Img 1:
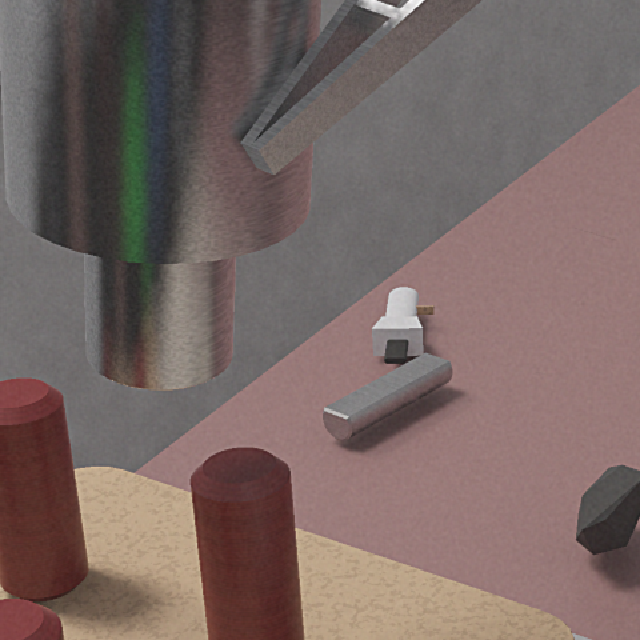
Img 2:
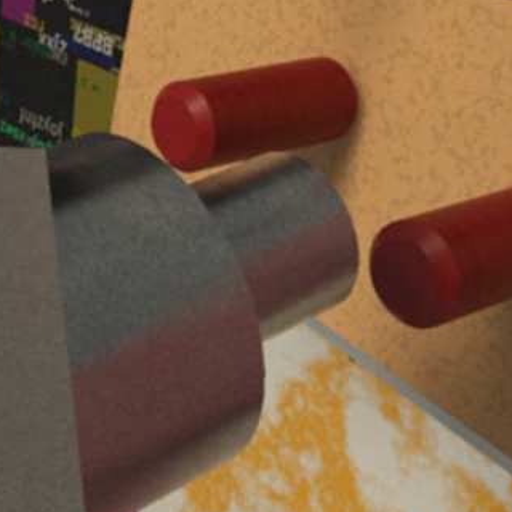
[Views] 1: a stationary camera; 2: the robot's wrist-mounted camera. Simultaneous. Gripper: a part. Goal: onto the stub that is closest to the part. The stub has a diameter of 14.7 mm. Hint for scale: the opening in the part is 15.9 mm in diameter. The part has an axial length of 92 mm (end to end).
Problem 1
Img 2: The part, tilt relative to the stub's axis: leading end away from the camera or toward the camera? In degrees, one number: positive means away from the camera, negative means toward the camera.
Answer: -6

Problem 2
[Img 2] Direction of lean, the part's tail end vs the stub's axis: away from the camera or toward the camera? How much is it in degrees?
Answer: Away, 6°

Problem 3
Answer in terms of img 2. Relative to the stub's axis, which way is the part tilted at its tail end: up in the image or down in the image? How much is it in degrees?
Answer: Down, 6°

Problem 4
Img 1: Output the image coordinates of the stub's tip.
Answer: (239, 464)

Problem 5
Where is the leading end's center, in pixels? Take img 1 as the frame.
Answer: (160, 353)

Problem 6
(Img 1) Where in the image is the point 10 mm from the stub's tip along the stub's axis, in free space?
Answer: (233, 404)

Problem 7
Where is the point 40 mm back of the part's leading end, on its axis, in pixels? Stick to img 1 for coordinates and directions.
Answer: (161, 88)

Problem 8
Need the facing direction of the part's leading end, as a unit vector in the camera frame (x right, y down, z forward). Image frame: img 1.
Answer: [-0.12, 0.85, 0.51]

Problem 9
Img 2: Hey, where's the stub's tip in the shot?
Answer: (402, 277)

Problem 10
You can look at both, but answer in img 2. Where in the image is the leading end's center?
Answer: (297, 230)

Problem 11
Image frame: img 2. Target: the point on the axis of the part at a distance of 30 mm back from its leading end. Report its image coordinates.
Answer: (103, 317)

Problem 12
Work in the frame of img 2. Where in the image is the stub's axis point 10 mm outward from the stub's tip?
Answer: (351, 294)

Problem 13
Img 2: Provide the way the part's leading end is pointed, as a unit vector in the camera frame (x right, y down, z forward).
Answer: [0.83, -0.29, 0.49]

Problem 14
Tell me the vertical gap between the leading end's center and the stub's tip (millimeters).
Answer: 18 mm

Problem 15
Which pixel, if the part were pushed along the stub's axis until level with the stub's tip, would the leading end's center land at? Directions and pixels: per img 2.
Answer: (392, 203)

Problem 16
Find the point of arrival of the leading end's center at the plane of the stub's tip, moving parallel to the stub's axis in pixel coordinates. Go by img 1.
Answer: (173, 463)

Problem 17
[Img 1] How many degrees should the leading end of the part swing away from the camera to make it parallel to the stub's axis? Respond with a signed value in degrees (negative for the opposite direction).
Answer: -6

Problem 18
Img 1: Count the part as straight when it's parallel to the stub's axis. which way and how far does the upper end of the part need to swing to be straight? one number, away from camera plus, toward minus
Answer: +6°

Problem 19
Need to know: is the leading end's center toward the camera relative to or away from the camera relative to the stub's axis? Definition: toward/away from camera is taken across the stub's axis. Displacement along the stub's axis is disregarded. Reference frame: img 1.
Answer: Away

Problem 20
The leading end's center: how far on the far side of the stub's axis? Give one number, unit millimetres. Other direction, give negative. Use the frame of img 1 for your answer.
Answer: 3
